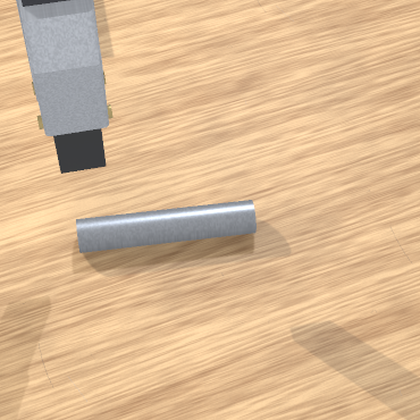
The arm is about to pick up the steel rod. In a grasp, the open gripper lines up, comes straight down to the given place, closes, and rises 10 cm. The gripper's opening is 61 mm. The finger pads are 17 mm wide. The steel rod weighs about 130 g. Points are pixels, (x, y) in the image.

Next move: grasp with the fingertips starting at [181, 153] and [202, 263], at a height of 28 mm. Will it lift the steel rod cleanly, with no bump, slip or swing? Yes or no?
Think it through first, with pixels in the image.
Way in: clear.
Between the pads: nothing. They close 12 mm short of it.
Answer: No
